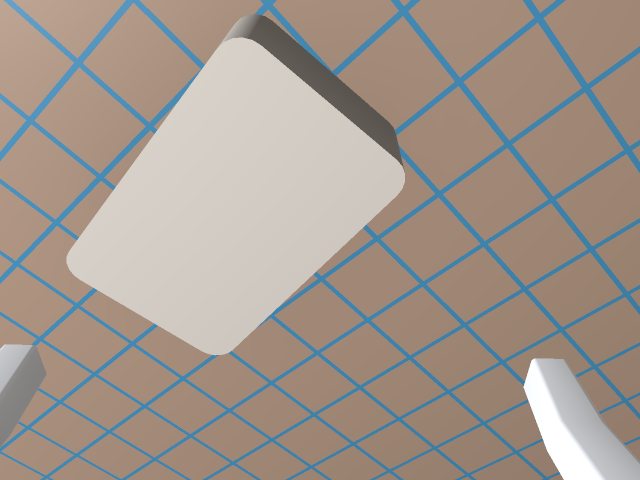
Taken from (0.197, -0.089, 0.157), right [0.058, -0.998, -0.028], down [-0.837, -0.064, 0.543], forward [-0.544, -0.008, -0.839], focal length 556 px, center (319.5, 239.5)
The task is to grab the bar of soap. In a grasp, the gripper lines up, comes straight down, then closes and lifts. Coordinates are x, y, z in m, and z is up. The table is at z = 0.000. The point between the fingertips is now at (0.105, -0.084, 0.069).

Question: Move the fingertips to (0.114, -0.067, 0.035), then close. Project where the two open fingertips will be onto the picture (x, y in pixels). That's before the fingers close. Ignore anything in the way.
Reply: (28, 240) and (436, 249)

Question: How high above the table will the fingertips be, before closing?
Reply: 0.035 m

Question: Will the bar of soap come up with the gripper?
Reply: No.
